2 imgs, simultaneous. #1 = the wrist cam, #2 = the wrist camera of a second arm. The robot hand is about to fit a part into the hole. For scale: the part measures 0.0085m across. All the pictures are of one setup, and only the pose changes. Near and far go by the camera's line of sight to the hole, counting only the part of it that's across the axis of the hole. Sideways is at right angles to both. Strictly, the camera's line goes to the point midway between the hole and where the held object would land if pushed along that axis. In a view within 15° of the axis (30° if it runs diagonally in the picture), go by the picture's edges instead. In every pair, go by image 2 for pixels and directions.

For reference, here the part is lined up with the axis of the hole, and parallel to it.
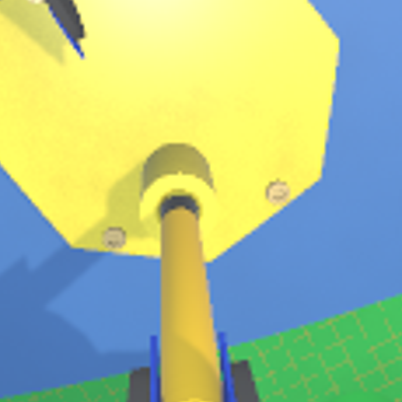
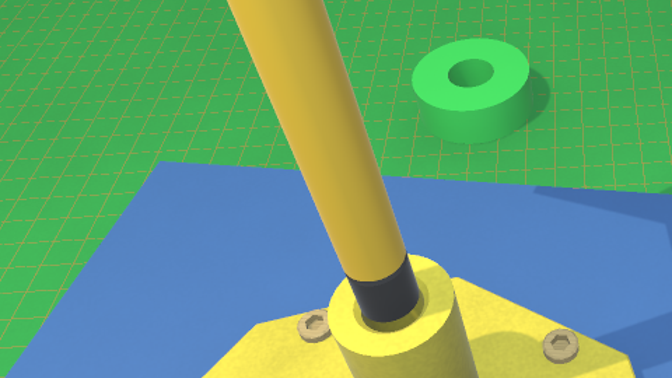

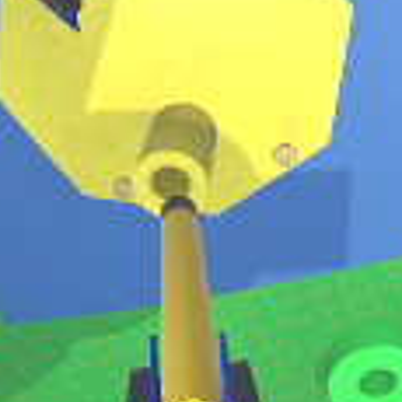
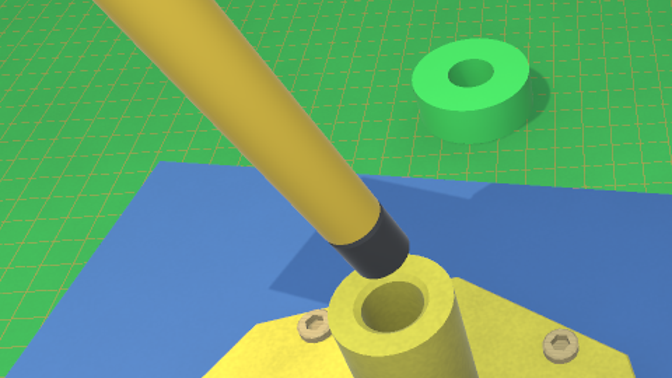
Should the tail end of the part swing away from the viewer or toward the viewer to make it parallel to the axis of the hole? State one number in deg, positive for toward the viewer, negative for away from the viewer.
-2

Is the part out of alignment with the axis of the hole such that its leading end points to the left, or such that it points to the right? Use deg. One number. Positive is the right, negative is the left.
14
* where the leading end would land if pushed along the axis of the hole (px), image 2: [392, 276]

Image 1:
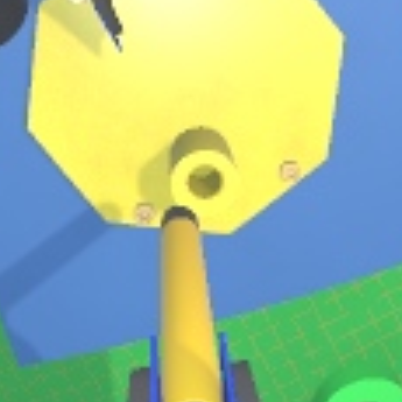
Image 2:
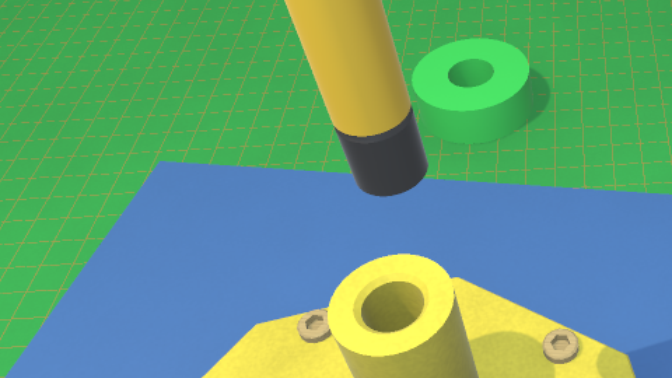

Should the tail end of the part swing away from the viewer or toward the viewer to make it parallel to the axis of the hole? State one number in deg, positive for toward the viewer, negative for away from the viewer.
-1

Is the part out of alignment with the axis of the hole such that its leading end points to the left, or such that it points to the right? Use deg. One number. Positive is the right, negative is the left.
1
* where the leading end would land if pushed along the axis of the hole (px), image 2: [437, 314]

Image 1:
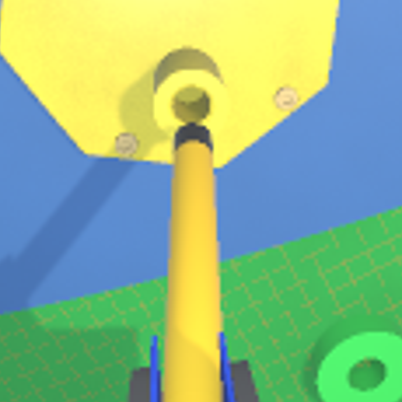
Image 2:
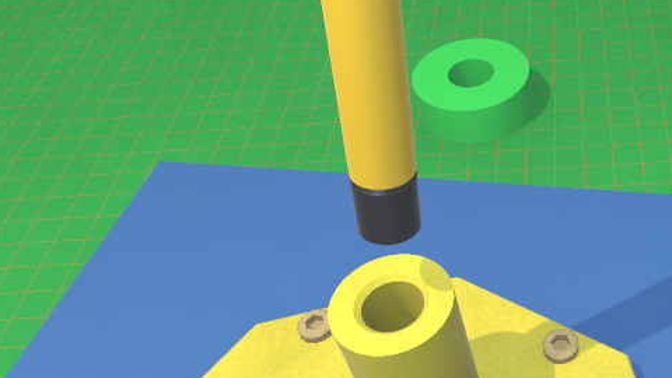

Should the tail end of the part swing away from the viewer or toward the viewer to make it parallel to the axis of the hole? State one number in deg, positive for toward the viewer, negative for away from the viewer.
5

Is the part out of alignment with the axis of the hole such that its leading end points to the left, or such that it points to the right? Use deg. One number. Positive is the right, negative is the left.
-9
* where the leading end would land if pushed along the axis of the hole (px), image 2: [408, 280]

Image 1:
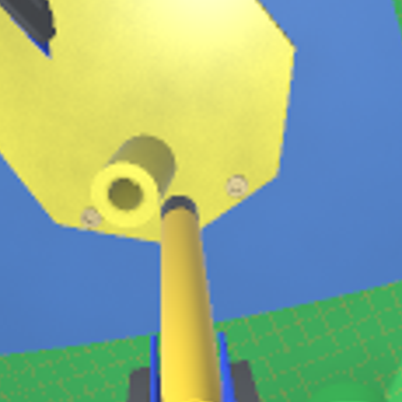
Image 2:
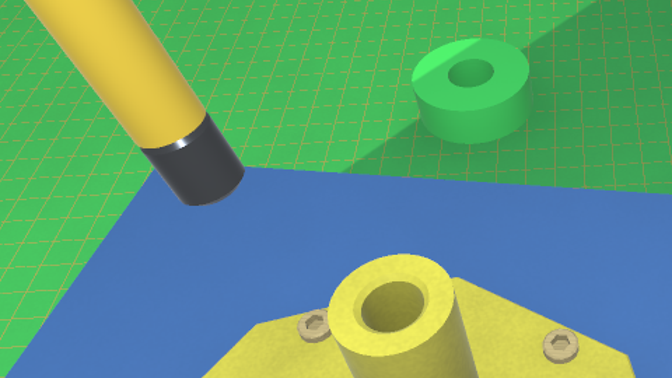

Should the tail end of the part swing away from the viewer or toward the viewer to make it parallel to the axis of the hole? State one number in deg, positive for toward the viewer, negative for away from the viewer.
8

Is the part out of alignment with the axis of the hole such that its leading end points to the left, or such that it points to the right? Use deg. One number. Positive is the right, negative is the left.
6
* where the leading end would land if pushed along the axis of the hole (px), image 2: [272, 290]

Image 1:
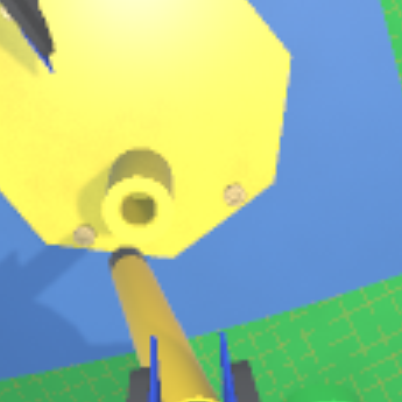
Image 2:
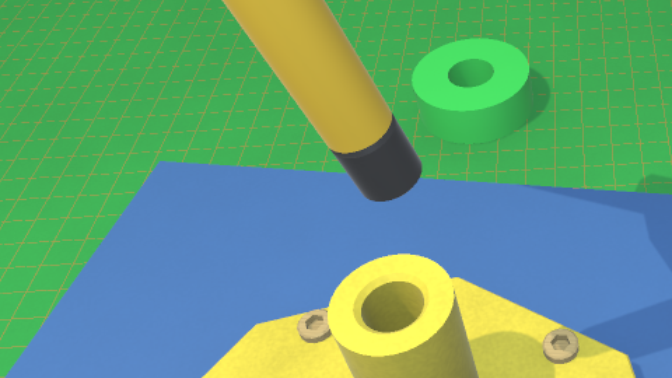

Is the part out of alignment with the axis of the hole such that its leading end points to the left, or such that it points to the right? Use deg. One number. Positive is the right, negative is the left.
11
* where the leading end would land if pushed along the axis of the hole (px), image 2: [425, 278]
